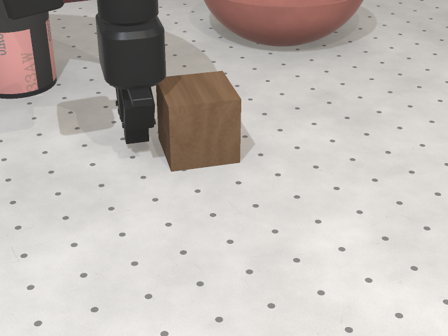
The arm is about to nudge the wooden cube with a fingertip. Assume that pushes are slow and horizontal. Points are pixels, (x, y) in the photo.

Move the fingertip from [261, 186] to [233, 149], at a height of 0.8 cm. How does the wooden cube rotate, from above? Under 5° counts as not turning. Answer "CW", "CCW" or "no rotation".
CCW
